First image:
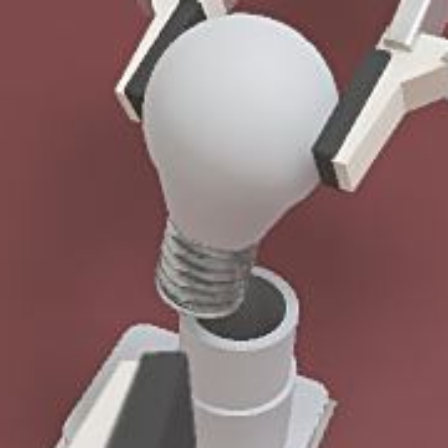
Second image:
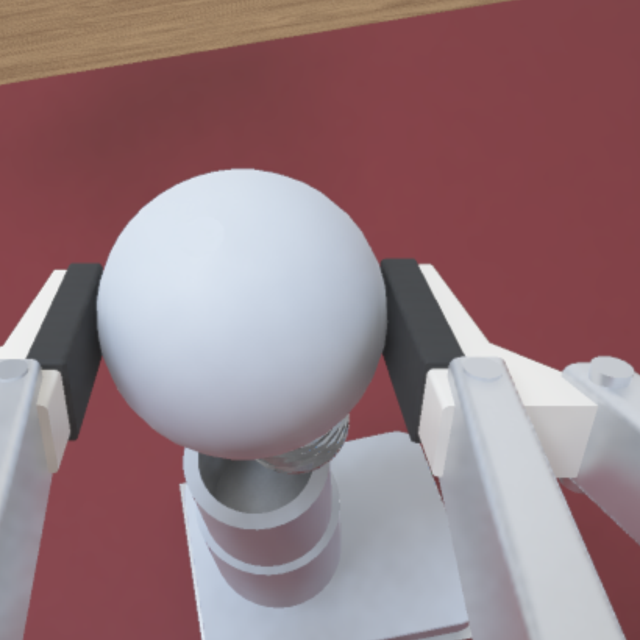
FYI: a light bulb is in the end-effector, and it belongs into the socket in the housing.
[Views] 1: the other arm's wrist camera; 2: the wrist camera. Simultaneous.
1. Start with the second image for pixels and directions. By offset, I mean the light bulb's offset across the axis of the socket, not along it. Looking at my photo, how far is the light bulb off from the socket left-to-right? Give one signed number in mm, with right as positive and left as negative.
+10.6 mm
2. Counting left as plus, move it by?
10.6 mm
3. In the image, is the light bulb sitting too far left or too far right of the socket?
Right
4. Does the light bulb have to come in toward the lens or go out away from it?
in
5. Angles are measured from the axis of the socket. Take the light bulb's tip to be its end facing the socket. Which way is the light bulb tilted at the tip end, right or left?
Right
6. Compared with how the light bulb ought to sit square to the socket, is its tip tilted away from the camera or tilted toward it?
Away from the camera
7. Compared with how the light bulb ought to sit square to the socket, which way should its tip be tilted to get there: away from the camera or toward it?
Toward it
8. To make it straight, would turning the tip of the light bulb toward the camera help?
Yes
